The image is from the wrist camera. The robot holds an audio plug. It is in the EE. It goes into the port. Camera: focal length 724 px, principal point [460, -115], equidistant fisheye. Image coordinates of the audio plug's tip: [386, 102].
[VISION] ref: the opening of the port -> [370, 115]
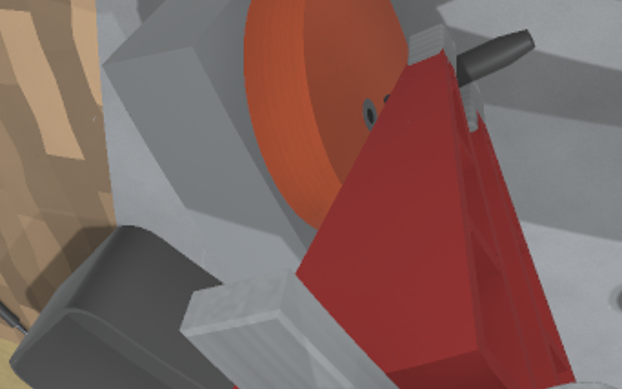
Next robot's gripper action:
Swing the audio plug's rear end 11 deg down in the image, pivoting on its tip. Shift the audio plug 2.4 mm down in the image and 2.1 mm toward the camera. Then push it straight in.
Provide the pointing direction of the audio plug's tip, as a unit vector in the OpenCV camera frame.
[-0.88, 0.45, 0.15]
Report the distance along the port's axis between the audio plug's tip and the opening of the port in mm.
4.0 mm
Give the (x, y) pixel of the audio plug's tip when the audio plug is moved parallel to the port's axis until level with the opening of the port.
[371, 105]
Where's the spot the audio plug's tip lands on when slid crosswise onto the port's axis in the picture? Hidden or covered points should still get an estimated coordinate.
[385, 113]
